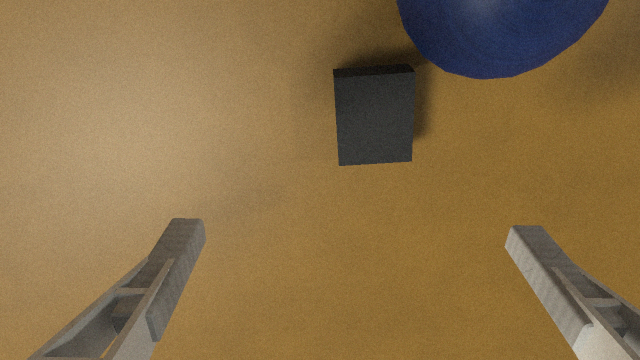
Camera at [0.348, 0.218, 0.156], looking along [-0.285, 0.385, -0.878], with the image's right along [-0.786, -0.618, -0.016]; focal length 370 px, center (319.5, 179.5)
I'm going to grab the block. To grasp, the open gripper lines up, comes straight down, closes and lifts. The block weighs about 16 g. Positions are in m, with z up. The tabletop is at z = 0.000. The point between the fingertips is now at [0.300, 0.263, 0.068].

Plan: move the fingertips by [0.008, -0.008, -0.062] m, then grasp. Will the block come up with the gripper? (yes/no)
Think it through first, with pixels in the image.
Open fingertips: [240, 121] and [448, 125]
Their height above the table: 0.006 m
Way in: clear.
The fingers overlap it by 0.010 m from their tips.
Width at the pads: 0.030 m
Once gripped, the pads press on it head-on.
Weight: about 16 g
Center of mass: [372, 115], 0.004 m horizontally from the middle of where it's gripped
The pads can hold that.
Answer: yes

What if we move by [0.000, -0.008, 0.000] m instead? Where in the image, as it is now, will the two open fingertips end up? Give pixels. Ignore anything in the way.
[219, 212] and [529, 219]

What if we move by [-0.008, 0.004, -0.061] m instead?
[255, 163] and [452, 167]

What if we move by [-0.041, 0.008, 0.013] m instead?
[298, 339] and [591, 346]
